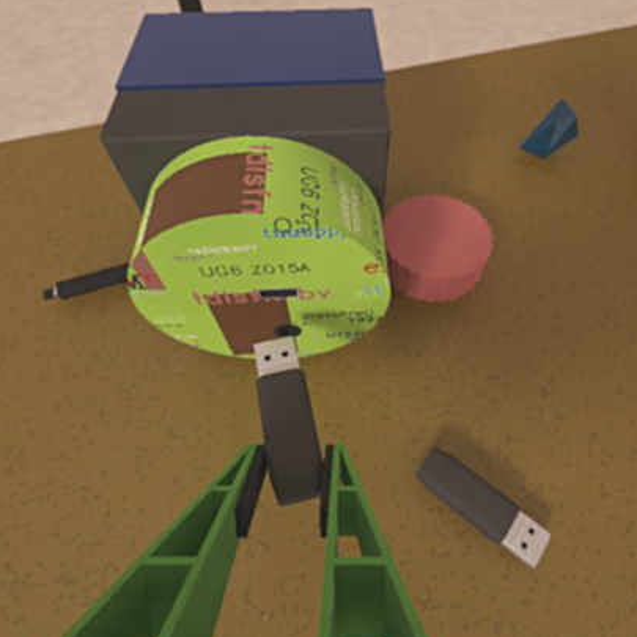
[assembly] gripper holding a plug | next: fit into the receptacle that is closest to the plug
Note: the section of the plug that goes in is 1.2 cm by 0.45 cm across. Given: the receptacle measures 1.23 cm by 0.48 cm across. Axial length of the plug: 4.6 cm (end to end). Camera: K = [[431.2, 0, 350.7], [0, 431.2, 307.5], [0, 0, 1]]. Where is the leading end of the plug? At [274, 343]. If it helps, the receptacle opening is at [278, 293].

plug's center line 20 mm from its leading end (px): [285, 403]
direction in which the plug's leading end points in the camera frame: [-0.25, -0.82, 0.52]
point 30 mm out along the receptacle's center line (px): [275, 378]
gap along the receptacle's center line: 17.8 mm
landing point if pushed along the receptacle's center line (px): [276, 295]
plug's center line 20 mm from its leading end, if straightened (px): [272, 405]

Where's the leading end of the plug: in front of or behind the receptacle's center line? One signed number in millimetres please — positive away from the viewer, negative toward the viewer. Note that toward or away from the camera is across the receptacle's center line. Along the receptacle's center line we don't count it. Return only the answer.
+1.3

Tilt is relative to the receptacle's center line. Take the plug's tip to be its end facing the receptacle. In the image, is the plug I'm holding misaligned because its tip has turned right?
No

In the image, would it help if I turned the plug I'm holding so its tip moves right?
Yes
